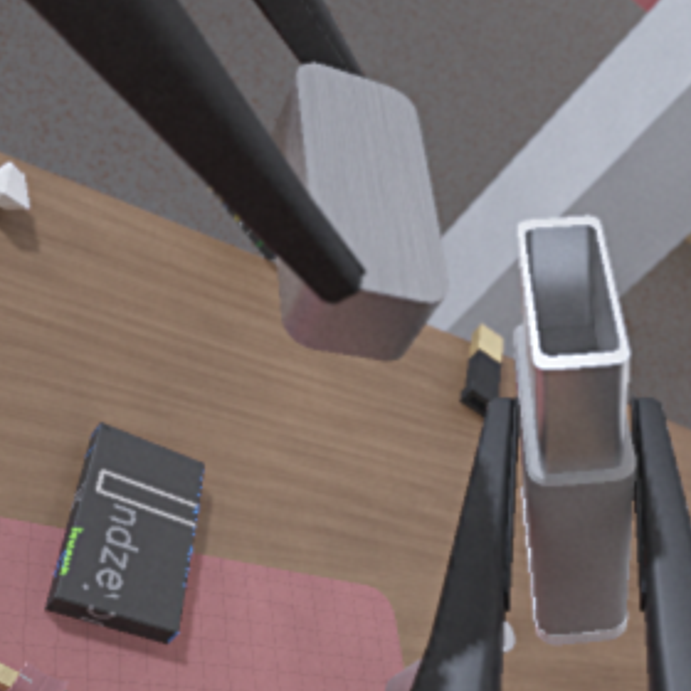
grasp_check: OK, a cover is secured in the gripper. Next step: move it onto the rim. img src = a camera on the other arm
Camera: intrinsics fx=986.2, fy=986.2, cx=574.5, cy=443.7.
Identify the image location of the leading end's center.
[335, 243]
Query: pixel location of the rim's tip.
[569, 286]
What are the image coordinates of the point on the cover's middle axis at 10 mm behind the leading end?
[364, 190]
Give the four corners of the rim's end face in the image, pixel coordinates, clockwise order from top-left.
[516, 221], [598, 215], [630, 361], [535, 369]
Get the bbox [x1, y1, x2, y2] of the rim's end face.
[516, 215, 630, 369]
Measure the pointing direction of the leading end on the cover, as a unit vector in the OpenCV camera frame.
[-0.52, 0.51, 0.69]
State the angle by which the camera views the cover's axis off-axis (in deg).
48°
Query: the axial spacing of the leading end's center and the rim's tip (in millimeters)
8.4 mm
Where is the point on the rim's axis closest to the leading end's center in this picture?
[569, 234]
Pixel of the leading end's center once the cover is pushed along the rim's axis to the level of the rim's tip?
[346, 294]
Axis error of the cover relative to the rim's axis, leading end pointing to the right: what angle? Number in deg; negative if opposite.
-30
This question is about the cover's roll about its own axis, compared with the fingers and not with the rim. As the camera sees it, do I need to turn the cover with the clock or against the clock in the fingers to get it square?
with
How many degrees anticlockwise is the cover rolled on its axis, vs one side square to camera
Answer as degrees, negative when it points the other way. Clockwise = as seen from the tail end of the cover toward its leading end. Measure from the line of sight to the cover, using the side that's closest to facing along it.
+25
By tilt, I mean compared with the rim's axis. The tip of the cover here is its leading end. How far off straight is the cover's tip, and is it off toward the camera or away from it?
11°, away from the camera
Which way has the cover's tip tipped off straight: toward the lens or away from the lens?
Away from the lens, by 11°.
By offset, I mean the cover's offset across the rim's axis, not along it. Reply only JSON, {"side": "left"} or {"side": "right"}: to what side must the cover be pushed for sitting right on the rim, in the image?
{"side": "right"}
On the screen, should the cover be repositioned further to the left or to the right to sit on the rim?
It should be repositioned further to the right.
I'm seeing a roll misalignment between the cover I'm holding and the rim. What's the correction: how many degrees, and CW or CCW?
9° CW
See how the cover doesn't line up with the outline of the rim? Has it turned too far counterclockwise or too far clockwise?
counterclockwise
